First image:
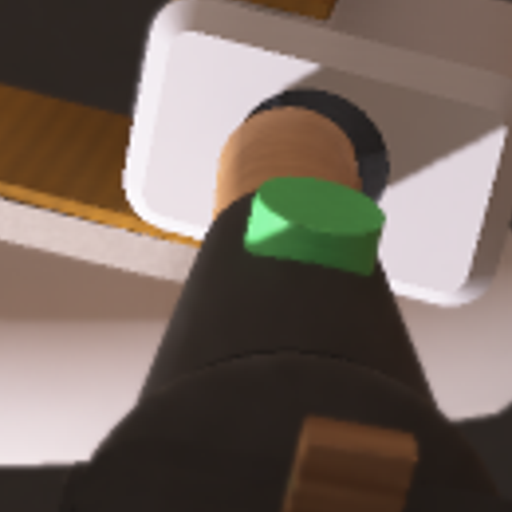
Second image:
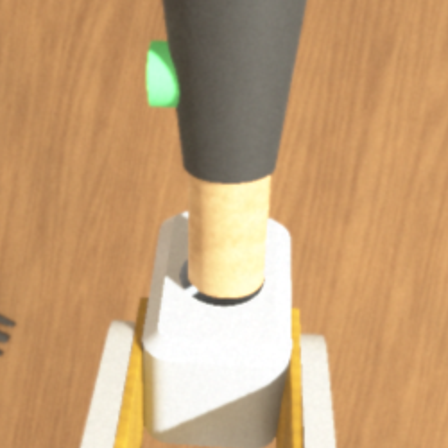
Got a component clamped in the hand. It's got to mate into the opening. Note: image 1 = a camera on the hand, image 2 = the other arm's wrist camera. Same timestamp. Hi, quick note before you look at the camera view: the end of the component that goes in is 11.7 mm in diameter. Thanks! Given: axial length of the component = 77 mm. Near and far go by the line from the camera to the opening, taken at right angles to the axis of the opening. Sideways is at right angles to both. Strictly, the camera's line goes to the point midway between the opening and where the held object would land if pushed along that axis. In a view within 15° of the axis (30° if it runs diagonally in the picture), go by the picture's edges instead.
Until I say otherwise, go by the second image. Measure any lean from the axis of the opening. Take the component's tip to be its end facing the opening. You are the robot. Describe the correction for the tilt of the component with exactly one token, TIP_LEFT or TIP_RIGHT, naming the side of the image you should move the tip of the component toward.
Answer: TIP_LEFT

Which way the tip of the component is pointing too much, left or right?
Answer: It points too much to the right.

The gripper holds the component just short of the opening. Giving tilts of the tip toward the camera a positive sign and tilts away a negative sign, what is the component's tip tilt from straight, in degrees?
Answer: +11.1°

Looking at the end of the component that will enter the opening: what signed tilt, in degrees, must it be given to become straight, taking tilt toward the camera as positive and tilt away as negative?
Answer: -11.1°

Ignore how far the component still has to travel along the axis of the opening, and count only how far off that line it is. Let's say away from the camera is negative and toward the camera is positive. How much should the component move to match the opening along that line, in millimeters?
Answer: -2 mm

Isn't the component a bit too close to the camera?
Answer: Yes
